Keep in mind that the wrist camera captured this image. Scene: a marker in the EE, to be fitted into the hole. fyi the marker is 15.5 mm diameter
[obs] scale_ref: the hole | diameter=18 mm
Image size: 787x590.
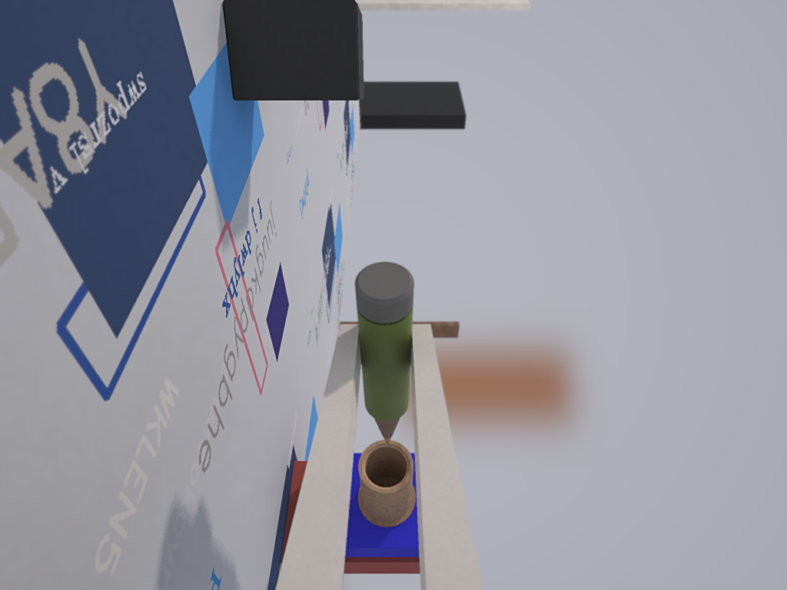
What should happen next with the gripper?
It's lined up and straight, so guide it straight in.

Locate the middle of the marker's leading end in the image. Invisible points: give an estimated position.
(387, 441)

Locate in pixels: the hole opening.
(386, 465)

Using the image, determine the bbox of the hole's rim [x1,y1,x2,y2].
[365, 445, 406, 486]

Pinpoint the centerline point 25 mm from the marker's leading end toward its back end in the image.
(386, 409)

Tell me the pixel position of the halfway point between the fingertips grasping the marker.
(385, 341)

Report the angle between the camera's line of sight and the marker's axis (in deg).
26

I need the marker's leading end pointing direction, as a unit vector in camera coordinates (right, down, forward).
[0.00, 0.67, 0.74]

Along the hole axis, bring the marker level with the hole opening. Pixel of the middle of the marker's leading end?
(388, 465)

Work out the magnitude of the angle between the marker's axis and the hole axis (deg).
0
